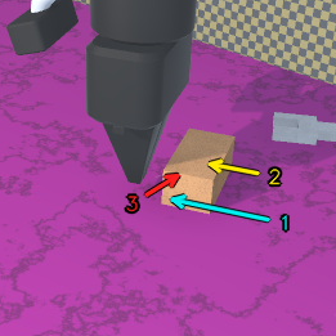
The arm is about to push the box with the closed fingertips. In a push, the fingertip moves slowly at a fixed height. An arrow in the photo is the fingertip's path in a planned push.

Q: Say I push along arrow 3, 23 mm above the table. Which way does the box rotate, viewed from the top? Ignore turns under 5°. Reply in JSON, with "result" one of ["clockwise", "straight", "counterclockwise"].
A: {"result": "straight"}
